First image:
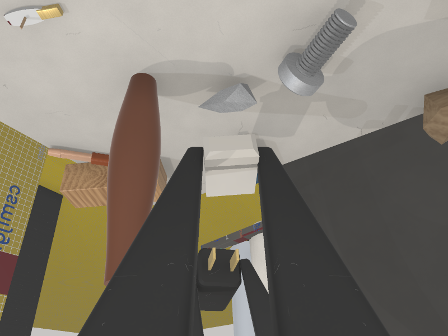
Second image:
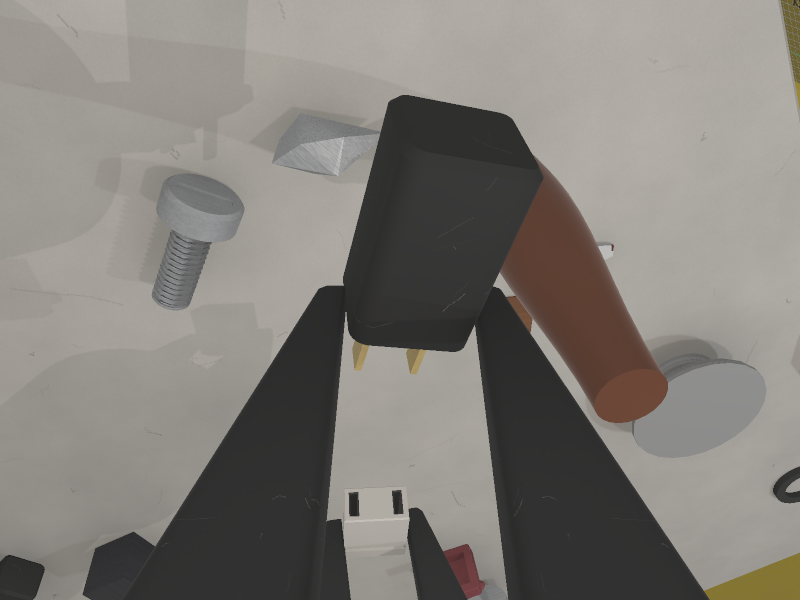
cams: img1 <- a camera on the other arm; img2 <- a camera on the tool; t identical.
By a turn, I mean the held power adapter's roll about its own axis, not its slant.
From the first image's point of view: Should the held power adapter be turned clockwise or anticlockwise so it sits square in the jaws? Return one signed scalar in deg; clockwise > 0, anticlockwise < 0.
-8.1
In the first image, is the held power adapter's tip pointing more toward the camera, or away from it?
toward
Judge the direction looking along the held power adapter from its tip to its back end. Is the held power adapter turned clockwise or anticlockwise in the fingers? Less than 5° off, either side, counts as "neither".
clockwise
